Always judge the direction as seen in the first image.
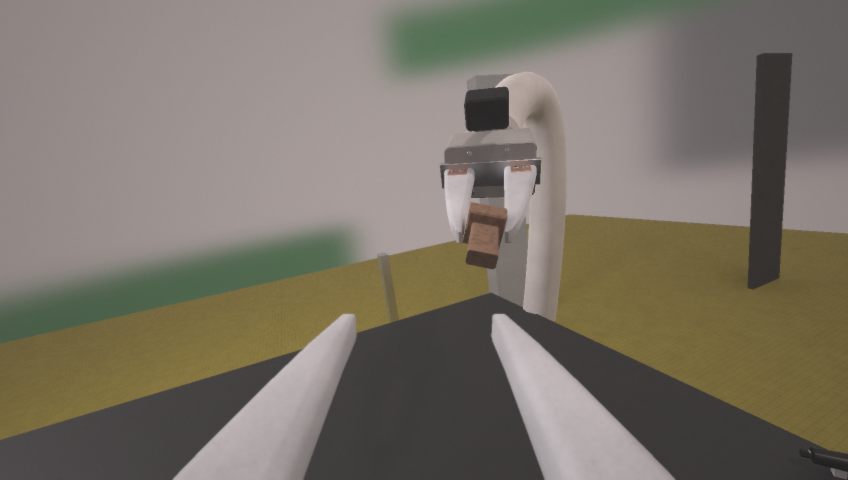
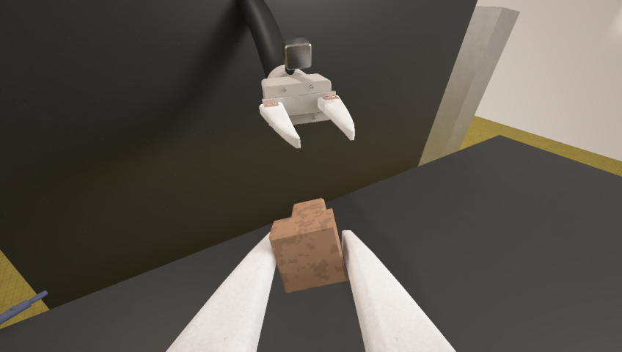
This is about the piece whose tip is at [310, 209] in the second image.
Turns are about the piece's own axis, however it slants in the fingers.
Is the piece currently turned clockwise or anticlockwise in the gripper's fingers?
clockwise
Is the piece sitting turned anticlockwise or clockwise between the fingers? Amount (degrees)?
13° clockwise
